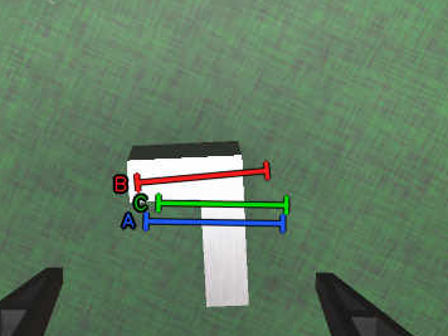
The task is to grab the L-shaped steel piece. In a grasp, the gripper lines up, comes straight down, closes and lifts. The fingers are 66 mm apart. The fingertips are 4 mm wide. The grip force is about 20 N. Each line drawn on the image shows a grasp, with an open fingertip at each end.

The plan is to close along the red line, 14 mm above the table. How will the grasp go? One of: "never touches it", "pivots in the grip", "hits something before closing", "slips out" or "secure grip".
hits something before closing
